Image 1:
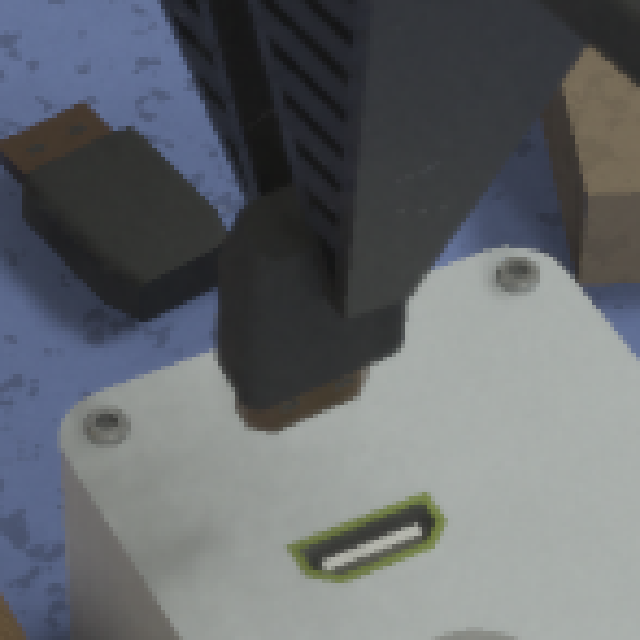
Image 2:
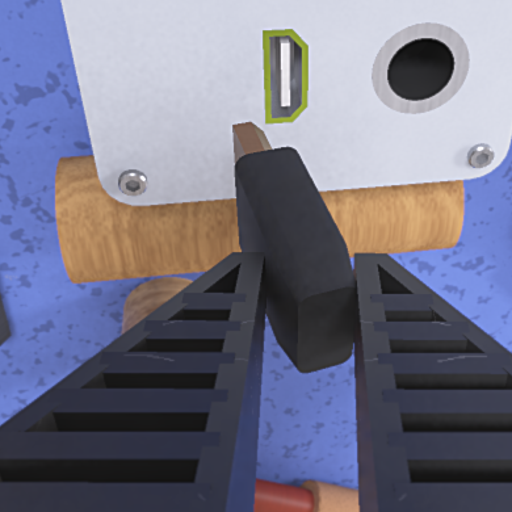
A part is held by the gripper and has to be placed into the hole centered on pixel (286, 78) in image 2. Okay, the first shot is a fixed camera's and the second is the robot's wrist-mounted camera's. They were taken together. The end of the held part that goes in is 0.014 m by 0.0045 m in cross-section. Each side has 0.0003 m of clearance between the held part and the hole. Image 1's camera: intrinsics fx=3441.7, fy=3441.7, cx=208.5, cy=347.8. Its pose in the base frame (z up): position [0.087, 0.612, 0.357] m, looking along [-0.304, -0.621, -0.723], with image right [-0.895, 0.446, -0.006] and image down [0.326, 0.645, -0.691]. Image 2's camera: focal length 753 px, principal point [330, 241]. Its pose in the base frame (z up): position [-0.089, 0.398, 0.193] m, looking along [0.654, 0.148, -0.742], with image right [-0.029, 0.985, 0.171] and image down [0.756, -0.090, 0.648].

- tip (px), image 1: [306, 399]
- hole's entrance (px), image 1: [372, 542]
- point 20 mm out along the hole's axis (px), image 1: [378, 410]
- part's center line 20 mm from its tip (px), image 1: [313, 289]
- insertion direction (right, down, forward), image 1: [0.01, 0.69, 0.72]
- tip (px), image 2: [249, 160]
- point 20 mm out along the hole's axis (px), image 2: [304, 147]
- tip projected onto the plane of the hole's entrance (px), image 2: [240, 103]
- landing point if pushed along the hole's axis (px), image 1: [303, 506]
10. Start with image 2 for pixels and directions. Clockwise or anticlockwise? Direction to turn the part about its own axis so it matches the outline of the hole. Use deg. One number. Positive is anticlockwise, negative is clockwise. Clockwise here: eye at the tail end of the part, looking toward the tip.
-0.5
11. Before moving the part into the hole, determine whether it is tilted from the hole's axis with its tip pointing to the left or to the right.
left
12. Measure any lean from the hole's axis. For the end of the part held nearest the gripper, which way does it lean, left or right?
right
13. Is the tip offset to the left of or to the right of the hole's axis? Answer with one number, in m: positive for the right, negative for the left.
-0.0081
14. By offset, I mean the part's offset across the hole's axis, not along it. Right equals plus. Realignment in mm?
8.1 mm
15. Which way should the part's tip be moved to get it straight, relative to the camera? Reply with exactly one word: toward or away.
away
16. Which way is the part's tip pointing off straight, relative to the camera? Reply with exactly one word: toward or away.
toward
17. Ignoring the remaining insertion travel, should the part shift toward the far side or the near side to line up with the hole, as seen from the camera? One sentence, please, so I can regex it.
It should shift toward the near side.
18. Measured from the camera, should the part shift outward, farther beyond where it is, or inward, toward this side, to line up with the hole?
Inward
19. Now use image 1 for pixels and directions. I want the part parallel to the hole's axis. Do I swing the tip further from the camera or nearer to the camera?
nearer
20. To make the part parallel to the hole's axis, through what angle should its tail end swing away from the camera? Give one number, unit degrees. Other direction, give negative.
10.9
